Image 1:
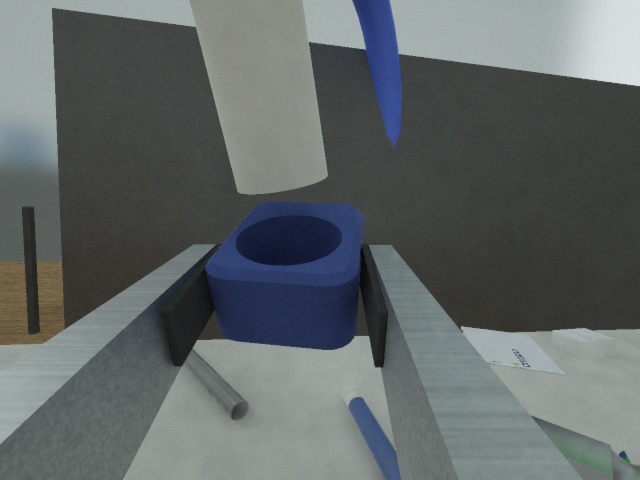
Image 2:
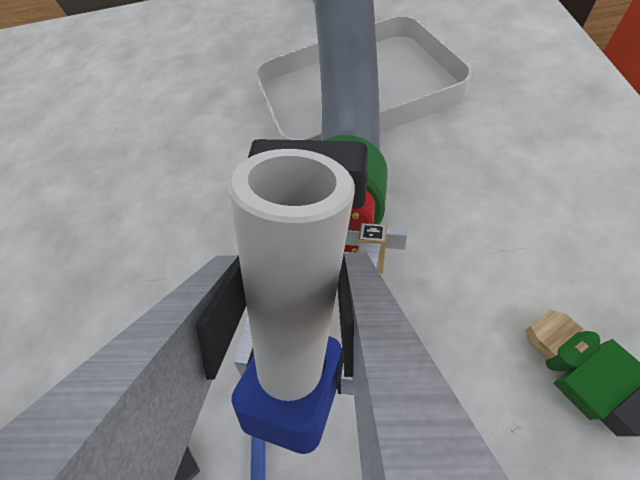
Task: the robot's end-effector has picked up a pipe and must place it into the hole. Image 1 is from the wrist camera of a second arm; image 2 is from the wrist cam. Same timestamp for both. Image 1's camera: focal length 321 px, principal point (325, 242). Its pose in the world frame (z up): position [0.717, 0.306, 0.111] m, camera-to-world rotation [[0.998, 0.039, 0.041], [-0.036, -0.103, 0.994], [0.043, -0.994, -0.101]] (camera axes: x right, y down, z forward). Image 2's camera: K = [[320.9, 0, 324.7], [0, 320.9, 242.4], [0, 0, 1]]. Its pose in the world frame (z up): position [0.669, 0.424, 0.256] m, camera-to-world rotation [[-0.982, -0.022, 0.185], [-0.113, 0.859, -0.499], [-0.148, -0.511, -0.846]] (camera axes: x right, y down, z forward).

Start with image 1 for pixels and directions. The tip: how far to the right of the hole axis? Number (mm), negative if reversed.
-0.5

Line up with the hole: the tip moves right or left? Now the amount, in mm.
right, 0.5 mm

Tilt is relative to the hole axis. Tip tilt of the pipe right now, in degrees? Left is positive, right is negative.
-6°

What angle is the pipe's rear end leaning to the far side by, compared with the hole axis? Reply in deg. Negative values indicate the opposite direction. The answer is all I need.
8

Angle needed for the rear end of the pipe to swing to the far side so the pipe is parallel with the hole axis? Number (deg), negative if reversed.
-8

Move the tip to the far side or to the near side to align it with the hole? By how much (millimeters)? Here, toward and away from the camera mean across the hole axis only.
near side, 11.3 mm

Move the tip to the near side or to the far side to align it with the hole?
near side

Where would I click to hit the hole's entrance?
(289, 236)

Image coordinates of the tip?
(283, 181)

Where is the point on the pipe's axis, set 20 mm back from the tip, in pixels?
(268, 109)

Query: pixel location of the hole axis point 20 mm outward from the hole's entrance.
(283, 167)

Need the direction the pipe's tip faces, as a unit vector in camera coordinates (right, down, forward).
[0.15, 0.92, 0.37]

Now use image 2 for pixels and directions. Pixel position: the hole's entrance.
(294, 360)

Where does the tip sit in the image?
(289, 366)

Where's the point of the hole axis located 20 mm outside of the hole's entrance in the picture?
(290, 332)

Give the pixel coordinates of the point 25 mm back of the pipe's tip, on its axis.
(290, 336)

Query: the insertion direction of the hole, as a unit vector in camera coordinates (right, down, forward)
[0.02, 0.80, 0.59]

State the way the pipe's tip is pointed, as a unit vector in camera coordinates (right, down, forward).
[-0.08, 0.71, 0.70]

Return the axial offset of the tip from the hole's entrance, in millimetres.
12.6 mm

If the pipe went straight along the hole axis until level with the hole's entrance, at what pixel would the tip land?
(292, 383)

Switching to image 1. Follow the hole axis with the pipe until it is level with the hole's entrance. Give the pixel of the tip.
(286, 220)
